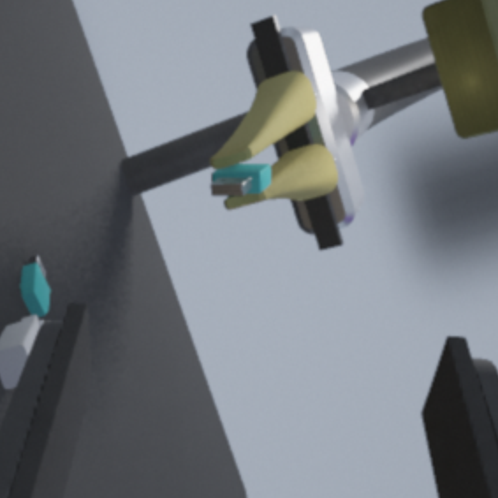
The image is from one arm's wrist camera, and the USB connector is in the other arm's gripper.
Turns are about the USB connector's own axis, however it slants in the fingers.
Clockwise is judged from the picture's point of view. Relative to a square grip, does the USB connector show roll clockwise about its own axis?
Yes
